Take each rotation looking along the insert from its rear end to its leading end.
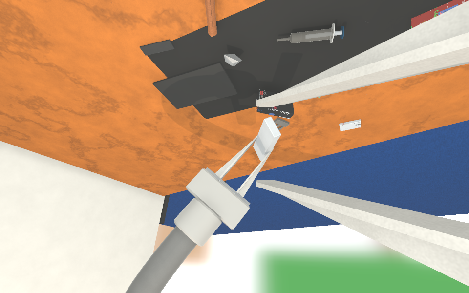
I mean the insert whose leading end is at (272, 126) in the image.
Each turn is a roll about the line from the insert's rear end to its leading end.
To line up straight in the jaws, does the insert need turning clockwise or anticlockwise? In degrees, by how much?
26° clockwise

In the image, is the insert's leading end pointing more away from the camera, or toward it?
toward
